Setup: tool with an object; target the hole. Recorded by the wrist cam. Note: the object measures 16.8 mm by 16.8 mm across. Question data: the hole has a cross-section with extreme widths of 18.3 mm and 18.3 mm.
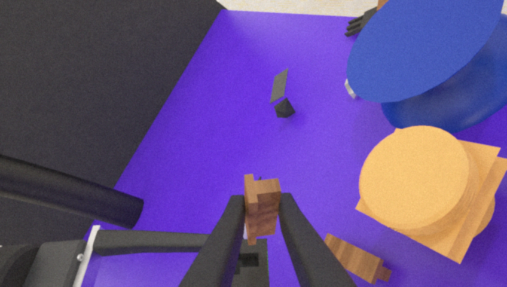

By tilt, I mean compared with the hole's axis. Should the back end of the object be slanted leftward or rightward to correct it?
It should be slanted leftward.
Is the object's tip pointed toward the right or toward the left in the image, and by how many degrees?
Toward the left, 3°
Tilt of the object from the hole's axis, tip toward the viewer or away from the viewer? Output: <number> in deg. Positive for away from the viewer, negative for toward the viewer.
1
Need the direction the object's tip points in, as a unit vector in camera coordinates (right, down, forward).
[-0.02, 0.66, 0.75]
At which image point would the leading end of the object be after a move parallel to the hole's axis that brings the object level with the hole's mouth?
(261, 248)
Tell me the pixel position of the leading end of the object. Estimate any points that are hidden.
(260, 230)
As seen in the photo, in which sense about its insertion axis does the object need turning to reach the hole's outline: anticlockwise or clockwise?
clockwise
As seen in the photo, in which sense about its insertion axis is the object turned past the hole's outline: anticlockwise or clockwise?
anticlockwise
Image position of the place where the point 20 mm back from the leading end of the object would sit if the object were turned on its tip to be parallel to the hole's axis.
(259, 214)
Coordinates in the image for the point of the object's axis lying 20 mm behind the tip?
(261, 214)
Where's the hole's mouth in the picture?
(244, 260)
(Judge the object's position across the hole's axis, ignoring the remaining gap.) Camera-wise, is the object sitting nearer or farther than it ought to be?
farther
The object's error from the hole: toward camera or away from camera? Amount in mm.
Away from camera, 7 mm.
